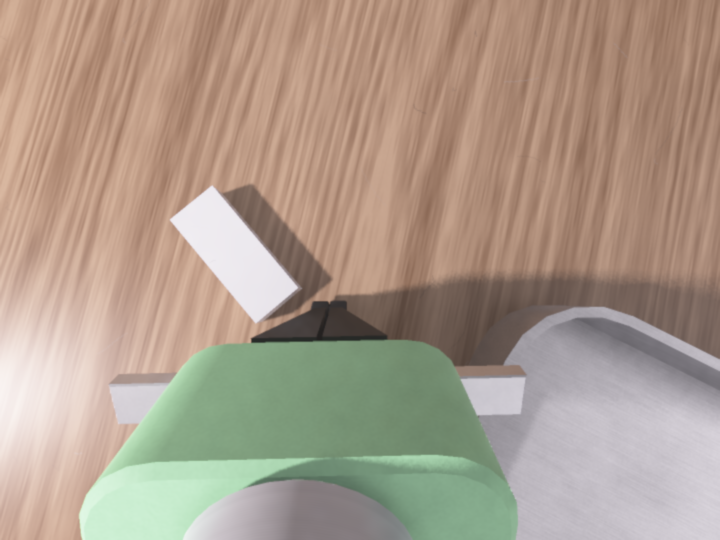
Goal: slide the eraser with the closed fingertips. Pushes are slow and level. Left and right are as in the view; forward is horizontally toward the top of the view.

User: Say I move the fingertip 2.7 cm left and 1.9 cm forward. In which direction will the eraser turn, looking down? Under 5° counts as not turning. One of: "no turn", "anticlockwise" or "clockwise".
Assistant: no turn

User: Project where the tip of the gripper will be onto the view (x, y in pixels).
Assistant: (263, 272)

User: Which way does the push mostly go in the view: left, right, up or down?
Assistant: left

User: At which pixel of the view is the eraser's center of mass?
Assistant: (238, 255)

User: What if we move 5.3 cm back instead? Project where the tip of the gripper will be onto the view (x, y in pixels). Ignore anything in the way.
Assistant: (329, 451)
